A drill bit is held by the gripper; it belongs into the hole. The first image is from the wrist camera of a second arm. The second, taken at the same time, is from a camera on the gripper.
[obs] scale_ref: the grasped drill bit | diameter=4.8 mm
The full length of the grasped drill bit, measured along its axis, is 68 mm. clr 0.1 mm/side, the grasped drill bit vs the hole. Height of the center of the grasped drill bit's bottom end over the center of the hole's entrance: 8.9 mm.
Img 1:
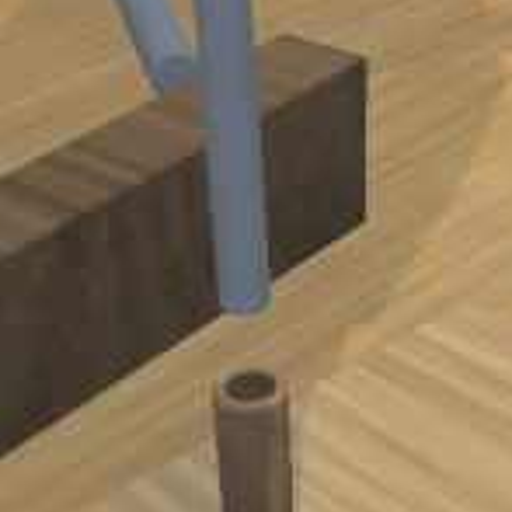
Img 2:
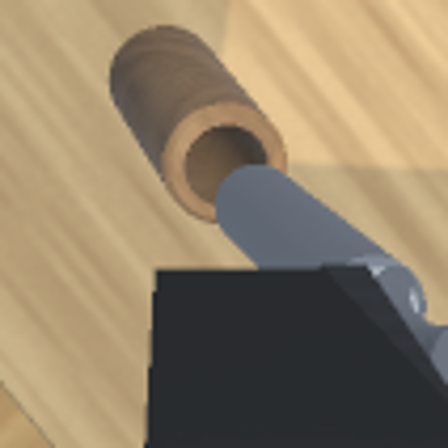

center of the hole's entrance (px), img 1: x=250, y=386
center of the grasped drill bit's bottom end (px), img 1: x=245, y=306
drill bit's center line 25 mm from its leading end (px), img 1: x=224, y=29
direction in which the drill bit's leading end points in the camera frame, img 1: [0.09, 0.82, 0.56]
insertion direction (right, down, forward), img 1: [0.07, 0.75, 0.66]
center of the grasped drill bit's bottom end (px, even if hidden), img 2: x=255, y=204
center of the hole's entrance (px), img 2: x=226, y=166
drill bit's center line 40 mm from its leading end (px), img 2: x=426, y=353
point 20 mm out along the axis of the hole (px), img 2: x=296, y=264
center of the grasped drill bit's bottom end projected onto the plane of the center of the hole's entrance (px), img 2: x=226, y=164
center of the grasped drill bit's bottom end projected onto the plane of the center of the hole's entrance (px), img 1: x=250, y=385
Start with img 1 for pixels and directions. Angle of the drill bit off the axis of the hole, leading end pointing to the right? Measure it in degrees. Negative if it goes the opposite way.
+1
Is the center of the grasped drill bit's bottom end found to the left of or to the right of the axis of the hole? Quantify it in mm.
0.0 mm
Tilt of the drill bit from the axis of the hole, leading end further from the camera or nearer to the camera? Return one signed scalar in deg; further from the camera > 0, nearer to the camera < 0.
-7
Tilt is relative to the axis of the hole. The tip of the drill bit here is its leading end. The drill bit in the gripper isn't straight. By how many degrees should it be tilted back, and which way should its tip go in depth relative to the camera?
7°, tip away from the camera
